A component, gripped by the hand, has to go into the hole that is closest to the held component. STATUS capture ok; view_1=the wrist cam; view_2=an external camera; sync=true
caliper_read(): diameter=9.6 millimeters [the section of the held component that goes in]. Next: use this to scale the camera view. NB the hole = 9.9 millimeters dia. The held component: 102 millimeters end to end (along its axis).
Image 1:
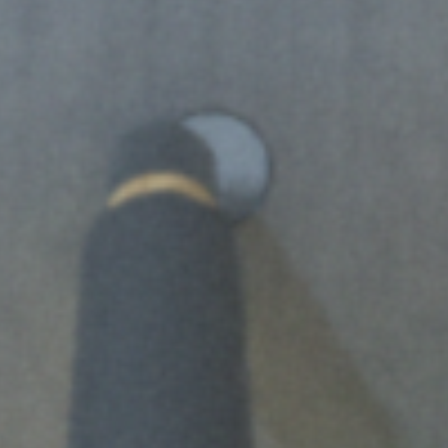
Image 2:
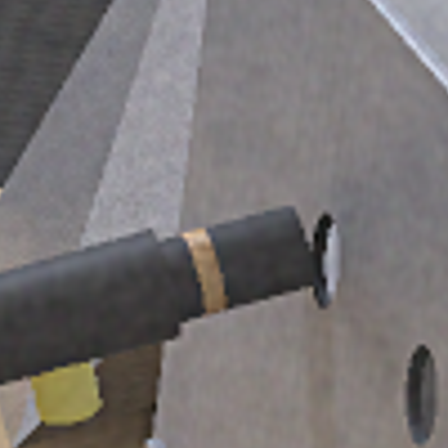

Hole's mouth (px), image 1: (212, 170)
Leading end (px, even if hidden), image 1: (162, 169)
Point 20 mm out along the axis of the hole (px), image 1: (220, 212)
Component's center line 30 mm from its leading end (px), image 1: (161, 363)
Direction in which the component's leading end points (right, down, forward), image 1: [-0.01, -0.33, 0.94]
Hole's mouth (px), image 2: (324, 261)
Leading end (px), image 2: (301, 245)
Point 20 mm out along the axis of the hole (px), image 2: (151, 257)
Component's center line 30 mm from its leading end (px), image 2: (45, 316)
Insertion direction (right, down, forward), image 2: [0.98, 0.01, 0.20]
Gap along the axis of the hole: 2 mm
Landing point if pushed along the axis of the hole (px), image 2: (314, 245)
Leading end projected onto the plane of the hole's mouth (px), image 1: (162, 166)
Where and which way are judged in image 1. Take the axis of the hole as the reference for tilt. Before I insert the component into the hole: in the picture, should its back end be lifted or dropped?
Lifted
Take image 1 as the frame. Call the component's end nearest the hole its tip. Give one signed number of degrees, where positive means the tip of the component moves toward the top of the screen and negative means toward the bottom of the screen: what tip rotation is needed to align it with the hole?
-17
